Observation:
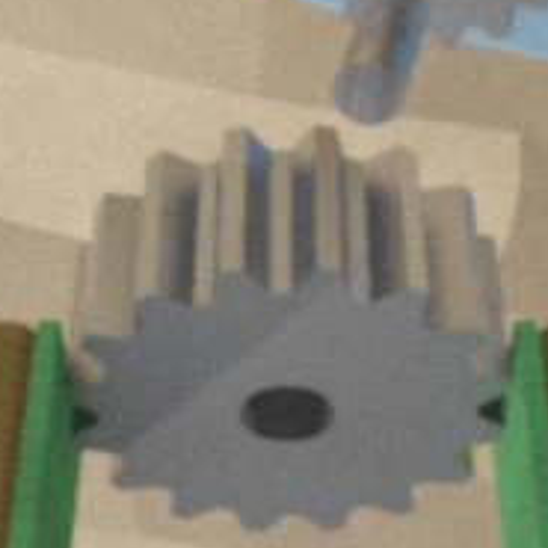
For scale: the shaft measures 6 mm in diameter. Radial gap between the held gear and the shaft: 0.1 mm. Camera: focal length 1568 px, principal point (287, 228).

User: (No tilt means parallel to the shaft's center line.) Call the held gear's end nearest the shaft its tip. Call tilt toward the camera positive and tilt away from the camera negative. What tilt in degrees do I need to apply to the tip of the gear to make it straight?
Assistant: -7°
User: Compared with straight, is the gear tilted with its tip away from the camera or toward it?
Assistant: It's tilted with its tip toward the camera.
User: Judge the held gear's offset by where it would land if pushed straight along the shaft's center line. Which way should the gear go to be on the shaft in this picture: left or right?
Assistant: right
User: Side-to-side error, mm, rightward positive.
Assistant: -1 mm
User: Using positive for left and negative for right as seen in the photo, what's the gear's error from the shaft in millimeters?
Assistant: +1 mm
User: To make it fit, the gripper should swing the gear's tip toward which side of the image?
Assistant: Right
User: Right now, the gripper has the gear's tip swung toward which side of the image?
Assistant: Left
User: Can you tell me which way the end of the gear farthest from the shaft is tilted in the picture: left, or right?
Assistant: Right
